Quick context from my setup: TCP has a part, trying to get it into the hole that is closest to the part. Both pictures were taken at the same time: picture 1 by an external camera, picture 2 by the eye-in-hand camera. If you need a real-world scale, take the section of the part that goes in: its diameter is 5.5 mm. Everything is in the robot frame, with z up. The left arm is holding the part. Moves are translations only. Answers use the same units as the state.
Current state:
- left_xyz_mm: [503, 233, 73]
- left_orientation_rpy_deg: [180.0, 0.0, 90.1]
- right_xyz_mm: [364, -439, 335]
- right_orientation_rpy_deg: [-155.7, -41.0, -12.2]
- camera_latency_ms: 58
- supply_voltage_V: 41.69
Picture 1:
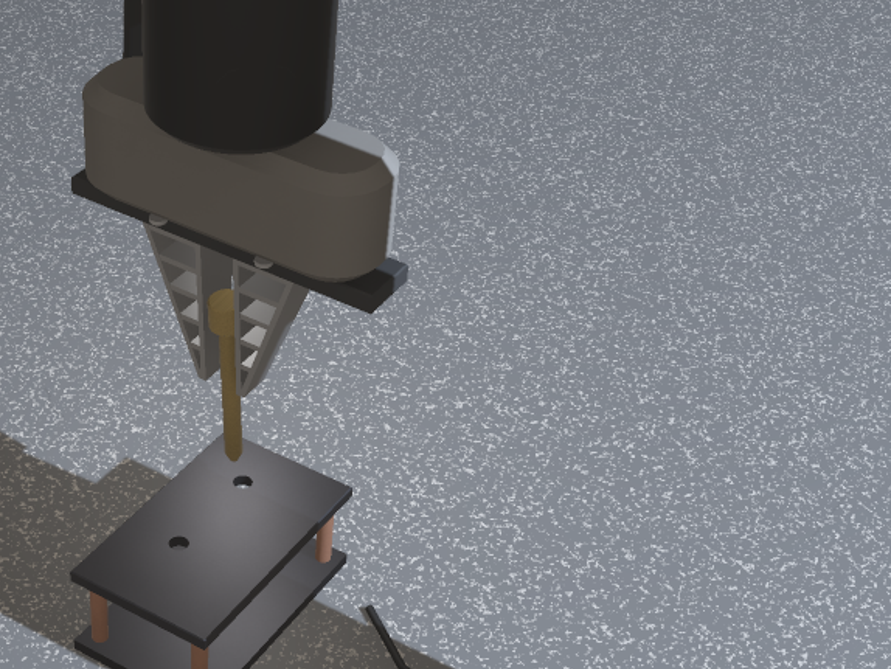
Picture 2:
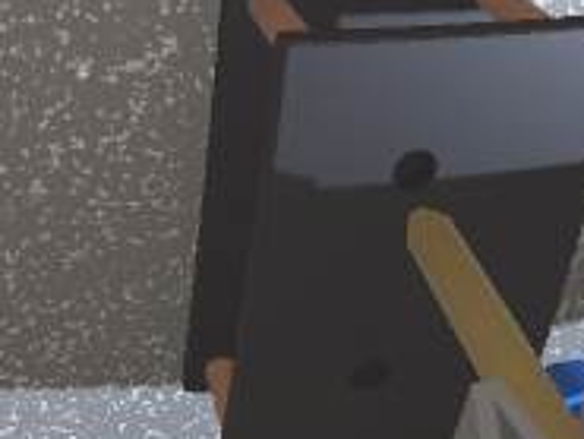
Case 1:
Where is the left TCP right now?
[503, 233, 73]
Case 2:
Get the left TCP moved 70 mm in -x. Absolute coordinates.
[433, 233, 73]
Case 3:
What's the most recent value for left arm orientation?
[180.0, 0.0, 90.1]
